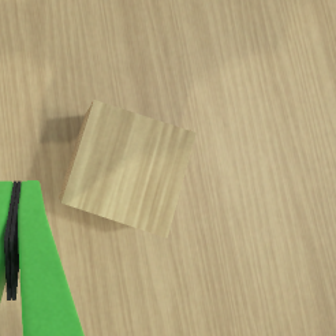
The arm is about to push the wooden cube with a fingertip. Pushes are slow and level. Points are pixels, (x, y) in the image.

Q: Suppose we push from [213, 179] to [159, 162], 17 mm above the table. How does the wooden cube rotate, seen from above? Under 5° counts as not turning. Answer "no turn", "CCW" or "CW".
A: CCW
